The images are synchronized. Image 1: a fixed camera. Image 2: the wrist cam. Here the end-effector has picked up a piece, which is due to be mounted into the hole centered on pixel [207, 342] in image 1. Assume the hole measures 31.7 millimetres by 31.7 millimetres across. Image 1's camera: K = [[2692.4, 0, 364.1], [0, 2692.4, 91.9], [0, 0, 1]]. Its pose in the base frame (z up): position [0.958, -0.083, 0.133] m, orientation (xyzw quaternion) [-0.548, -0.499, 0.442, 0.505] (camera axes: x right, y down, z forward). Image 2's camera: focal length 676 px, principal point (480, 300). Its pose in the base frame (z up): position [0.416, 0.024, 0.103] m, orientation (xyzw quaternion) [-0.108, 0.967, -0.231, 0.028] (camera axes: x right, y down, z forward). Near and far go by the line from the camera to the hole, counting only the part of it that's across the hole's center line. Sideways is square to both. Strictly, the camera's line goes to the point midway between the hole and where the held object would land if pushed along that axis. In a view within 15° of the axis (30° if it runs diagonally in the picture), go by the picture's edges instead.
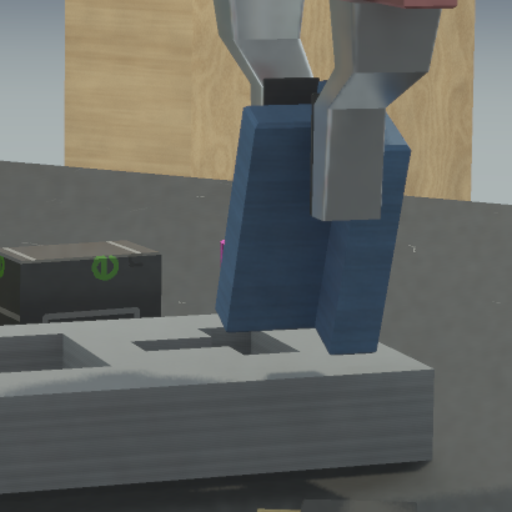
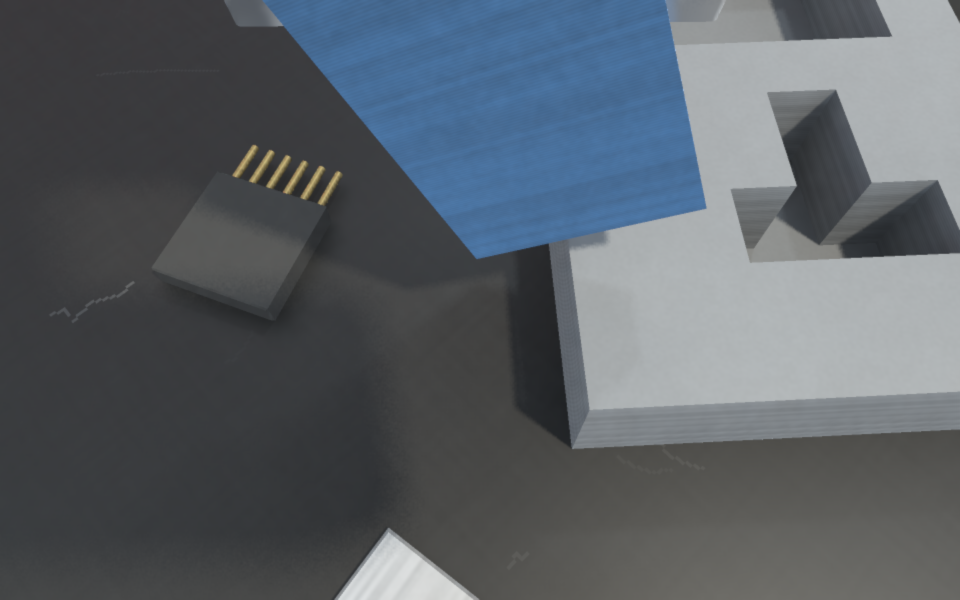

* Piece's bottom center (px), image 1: (287, 320)
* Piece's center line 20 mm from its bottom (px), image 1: (300, 236)
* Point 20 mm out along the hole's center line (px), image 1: (208, 251)
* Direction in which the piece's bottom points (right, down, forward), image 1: [-0.14, 0.88, 0.45]
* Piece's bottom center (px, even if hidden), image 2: (577, 146)
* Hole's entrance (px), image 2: (828, 168)
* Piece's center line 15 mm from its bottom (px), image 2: (543, 68)
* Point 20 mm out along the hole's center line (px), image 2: (900, 69)
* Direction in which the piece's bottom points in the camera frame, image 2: [0.38, 0.42, 0.82]
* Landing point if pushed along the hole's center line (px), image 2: (567, 199)
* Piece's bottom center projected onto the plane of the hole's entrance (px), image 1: (286, 377)
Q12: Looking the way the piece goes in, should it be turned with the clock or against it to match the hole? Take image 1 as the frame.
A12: Against it
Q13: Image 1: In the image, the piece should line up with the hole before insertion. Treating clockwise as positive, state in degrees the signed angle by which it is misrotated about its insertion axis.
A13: +2°
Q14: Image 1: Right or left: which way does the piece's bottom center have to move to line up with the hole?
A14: Left
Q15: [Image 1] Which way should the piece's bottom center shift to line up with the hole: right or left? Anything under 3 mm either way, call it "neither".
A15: Left
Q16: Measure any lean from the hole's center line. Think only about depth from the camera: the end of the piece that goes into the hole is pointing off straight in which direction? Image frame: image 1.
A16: Away from the camera
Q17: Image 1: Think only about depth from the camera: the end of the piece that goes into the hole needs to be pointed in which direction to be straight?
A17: Toward the camera
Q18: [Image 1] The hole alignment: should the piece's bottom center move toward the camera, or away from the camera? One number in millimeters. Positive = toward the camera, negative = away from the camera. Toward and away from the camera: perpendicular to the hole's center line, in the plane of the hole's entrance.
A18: -36.9
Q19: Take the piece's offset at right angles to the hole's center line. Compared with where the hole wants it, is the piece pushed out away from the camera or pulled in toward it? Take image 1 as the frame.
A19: Pulled in
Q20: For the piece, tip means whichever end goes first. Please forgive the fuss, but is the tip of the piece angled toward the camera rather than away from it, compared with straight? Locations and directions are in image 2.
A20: No
